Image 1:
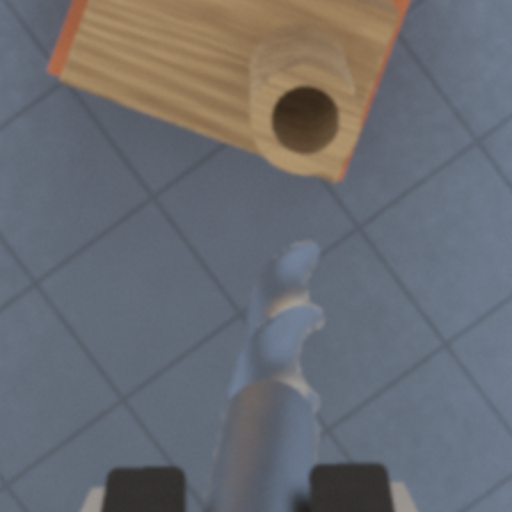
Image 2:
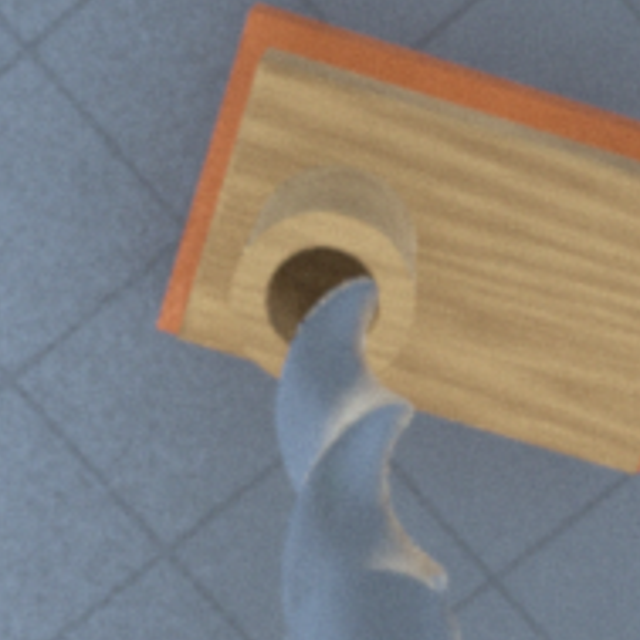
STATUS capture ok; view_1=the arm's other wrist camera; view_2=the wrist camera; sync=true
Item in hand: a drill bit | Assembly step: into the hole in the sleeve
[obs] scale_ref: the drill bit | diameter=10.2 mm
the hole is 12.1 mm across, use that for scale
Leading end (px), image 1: x=292, y=269
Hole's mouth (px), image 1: x=305, y=120
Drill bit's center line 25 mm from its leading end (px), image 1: x=283, y=334
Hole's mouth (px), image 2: x=322, y=301
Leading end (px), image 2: x=334, y=324
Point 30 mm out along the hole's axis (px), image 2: x=304, y=383
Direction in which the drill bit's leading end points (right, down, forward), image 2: [-0.09, -0.32, 0.94]
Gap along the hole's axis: 40.9 mm
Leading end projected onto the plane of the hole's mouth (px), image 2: x=352, y=224
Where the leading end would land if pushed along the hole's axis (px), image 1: x=284, y=166

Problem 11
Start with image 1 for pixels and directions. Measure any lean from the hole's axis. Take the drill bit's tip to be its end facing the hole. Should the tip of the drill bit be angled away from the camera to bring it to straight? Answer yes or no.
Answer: no

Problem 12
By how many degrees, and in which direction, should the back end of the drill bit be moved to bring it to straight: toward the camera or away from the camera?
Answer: 7°, away from the camera

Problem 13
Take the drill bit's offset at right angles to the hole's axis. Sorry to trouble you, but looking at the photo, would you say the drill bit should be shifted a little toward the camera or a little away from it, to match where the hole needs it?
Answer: toward

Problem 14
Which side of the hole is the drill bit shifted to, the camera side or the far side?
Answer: The far side, 7.7 mm.

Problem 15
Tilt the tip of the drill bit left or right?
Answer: Left

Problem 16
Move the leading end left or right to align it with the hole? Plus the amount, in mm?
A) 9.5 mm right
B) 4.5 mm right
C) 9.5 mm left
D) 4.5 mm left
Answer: B

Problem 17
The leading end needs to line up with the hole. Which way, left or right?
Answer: Right
